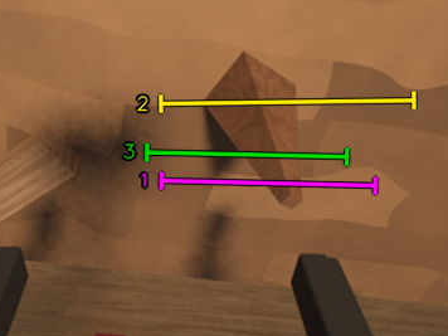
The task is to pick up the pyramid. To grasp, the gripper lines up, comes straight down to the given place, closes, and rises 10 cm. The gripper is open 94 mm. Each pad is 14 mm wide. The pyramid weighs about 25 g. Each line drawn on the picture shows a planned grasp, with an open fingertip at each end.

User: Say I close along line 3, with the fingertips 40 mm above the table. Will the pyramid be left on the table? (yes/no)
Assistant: yes
